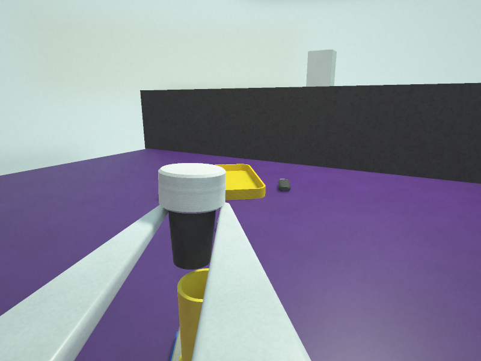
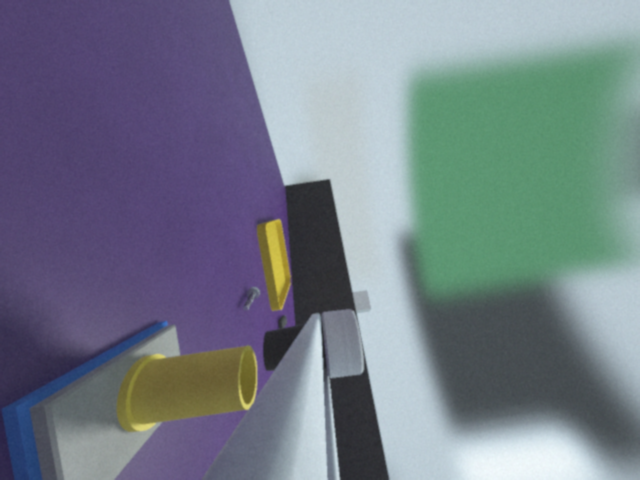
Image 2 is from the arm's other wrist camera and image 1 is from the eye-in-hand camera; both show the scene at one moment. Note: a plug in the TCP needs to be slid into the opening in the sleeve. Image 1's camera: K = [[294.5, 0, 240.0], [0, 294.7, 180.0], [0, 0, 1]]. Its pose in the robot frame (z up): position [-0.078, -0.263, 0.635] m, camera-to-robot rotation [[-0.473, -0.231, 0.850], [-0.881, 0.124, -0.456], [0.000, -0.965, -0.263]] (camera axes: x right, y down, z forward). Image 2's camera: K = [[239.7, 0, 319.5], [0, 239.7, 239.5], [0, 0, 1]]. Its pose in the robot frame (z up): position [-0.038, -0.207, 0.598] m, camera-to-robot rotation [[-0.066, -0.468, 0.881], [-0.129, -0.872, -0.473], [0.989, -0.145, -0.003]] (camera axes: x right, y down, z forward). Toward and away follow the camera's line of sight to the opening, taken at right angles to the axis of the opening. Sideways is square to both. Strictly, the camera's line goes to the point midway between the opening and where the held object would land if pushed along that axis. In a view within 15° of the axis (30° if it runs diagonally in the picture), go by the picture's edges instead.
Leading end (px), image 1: (192, 259)
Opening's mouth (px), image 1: (205, 283)
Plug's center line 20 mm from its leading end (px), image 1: (192, 218)
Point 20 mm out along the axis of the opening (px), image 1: (204, 241)
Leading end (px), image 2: (267, 350)
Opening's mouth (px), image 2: (248, 375)
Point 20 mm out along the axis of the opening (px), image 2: (294, 369)
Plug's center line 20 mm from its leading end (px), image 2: (310, 345)
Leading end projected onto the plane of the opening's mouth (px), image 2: (251, 352)
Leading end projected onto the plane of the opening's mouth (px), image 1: (192, 274)
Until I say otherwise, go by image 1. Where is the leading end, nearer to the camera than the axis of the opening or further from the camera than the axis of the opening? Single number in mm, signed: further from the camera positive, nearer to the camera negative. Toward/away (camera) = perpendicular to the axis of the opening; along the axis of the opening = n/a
+8.1
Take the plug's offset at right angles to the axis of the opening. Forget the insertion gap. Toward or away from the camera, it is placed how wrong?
Too far away from the camera
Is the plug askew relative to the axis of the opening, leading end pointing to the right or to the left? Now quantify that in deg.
3 deg left
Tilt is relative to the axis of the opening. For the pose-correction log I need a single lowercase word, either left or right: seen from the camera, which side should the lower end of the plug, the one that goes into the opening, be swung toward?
right
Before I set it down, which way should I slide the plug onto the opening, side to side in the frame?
Right
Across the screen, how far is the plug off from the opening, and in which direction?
5.4 mm to the left
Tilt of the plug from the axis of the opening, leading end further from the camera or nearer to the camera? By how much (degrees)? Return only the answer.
2 deg nearer
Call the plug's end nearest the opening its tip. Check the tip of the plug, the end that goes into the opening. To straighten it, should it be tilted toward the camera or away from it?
Away from it
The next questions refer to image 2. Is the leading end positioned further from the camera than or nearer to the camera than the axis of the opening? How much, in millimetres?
3.6 mm further
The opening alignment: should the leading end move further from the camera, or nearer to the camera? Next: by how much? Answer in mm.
3.6 mm nearer
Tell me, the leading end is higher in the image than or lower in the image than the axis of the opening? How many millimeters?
9.0 mm higher
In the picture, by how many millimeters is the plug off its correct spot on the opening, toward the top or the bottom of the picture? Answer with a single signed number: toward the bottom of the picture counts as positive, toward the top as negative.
-9.0 mm
